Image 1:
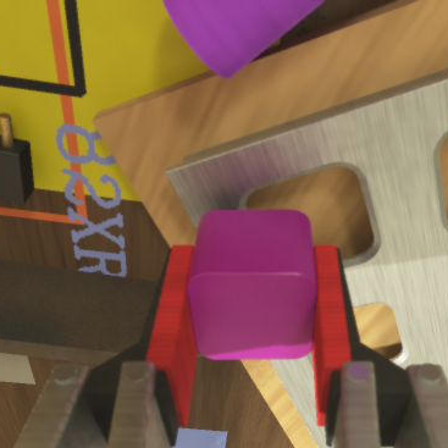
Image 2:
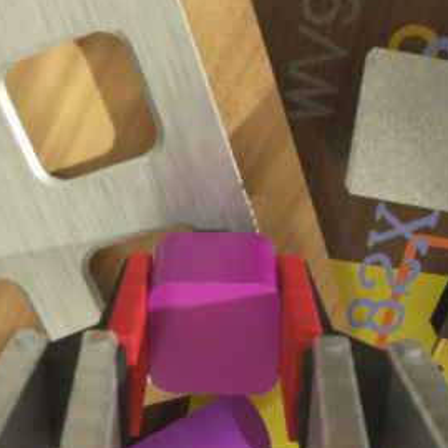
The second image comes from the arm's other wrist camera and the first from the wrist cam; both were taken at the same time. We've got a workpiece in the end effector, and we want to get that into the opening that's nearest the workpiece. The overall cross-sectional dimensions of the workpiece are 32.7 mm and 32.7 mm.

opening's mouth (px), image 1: [311, 227]
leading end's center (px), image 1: [256, 254]
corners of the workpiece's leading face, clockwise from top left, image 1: [196, 209], [312, 208], [307, 293], [207, 293]
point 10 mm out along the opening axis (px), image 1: [313, 247]
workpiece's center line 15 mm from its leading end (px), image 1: [254, 287]
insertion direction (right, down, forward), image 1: [0.00, -0.69, 0.73]
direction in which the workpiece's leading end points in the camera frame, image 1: [0.00, -0.68, 0.73]
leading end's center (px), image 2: [214, 283]
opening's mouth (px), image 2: [156, 289]
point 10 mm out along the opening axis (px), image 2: [153, 307]
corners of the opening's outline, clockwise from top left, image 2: [80, 256], [192, 222], [230, 321], [124, 350]
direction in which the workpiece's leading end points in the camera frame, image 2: [0.08, -0.44, 0.90]
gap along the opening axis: 0.006 m
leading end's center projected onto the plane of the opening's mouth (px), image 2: [214, 273]
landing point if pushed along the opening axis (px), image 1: [256, 242]

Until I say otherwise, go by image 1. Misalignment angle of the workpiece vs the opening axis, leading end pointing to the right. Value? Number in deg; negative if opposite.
0

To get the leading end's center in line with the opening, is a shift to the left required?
no

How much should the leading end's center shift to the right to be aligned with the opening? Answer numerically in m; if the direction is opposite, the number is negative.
+0.017

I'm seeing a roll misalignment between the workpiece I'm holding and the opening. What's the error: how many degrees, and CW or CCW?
19° CW

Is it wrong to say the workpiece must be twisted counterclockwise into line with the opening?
No

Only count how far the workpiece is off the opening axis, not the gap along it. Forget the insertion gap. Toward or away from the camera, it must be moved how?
Toward the camera

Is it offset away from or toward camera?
Away

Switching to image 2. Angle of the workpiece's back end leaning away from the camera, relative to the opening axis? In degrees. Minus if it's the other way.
0

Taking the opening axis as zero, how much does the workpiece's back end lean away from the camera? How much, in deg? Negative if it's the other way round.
0

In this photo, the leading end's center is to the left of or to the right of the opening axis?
right

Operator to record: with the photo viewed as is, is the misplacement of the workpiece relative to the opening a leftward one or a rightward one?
Rightward
